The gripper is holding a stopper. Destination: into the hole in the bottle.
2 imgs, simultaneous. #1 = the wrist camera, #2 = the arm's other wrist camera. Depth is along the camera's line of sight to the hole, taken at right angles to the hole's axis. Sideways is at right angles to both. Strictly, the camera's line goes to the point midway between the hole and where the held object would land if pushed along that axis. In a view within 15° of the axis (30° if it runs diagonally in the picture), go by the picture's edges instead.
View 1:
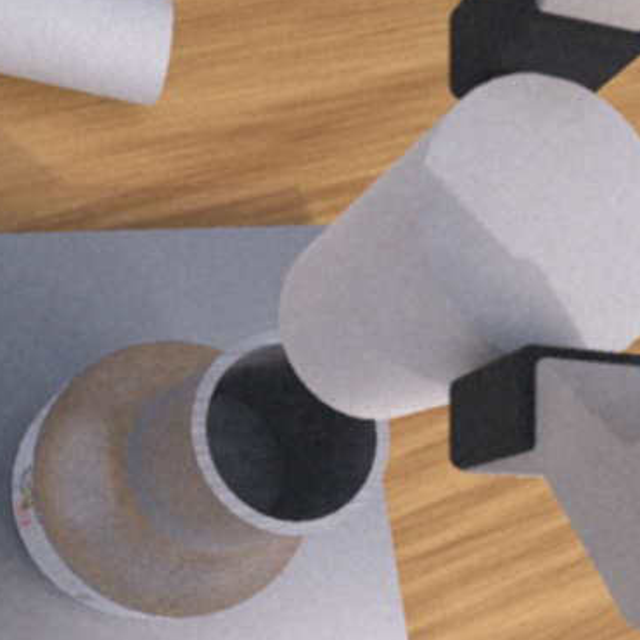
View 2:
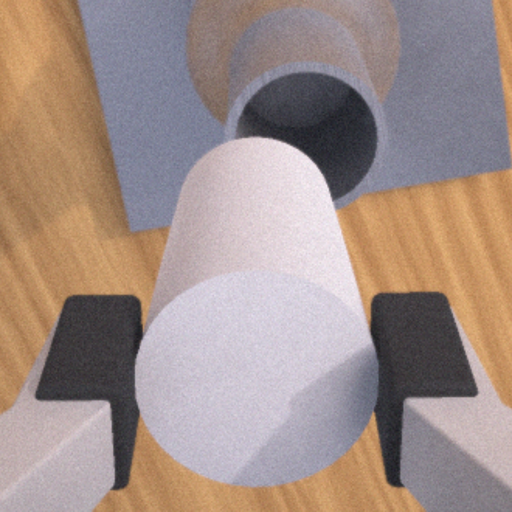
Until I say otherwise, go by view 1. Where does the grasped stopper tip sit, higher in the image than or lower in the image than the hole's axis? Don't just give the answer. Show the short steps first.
Leading end at (369, 324), hole at (294, 432)
Gap along the axis ≈ 30.6 mm
Pushed straight in, it lands at (292, 368)
Its miss has a component of 59.0 px up in the image
Scale that way ≈ 6.92 px/mm
Offset = 59.0 / 6.92 = 8.5 mm
Answer: Higher
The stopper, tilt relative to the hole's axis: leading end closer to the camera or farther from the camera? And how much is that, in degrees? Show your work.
Leading end at (369, 324)
30 mm back along its center line: (476, 265)
If it were straight, that would be at (478, 263)
The difference has a component of 2.1 px closer to the camera
At about 8.26 px/mm, that's 2.1 / 8.26 = 0.3 mm
Its tail end leans asin(0.3 / 30) = 1° that way, so its leading end points farther from the camera
Answer: 1° farther
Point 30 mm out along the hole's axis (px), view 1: (370, 401)
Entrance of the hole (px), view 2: (306, 140)
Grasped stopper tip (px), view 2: (254, 209)
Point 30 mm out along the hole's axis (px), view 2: (316, 205)
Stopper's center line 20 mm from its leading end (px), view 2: (255, 270)
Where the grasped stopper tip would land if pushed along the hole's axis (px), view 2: (255, 142)
